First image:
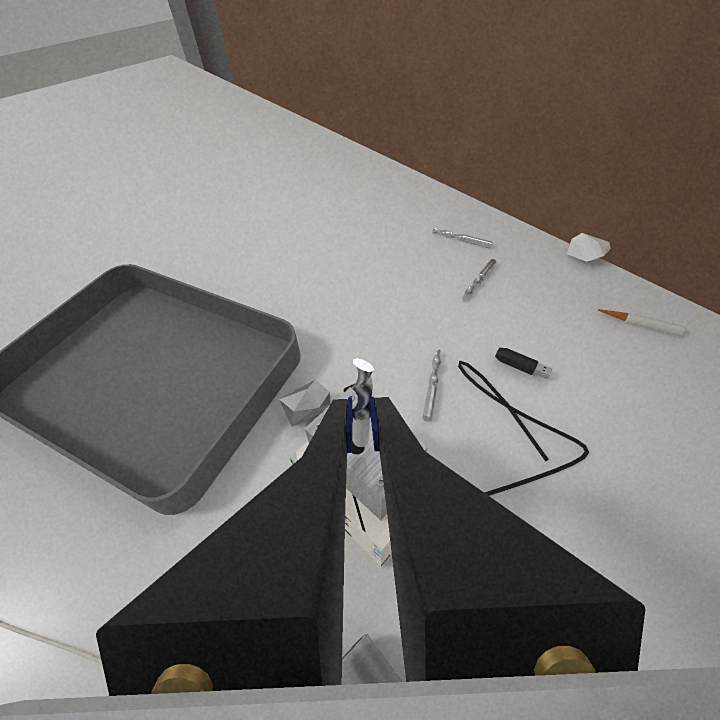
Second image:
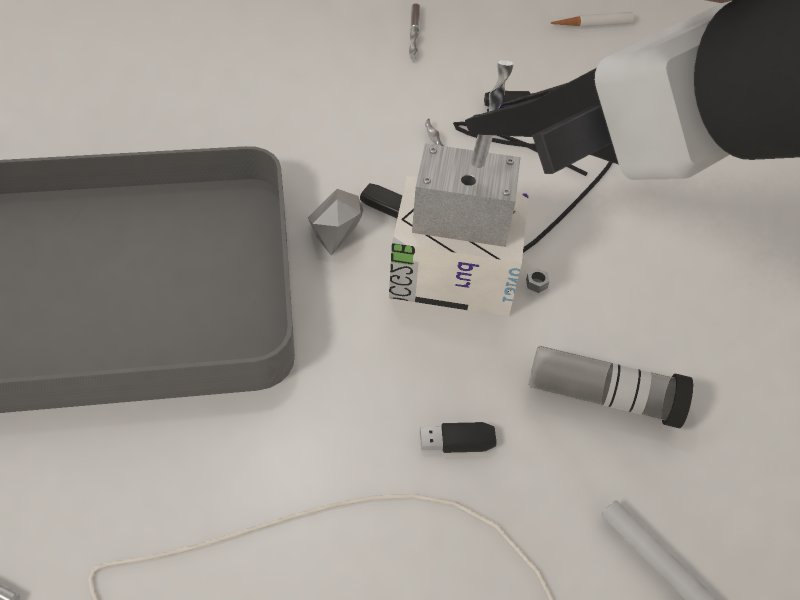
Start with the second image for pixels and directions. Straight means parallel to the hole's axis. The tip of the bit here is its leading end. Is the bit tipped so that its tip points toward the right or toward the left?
Its tip points toward the left.

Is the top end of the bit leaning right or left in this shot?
Right.

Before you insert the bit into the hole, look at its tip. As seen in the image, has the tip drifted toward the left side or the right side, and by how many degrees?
The left side, 5 degrees

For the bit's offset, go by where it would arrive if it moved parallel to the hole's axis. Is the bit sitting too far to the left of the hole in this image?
No

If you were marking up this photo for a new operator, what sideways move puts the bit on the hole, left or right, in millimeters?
Left, 3 mm

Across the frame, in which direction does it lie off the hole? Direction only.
right

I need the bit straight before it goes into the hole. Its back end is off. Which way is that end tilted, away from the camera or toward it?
Toward the camera.
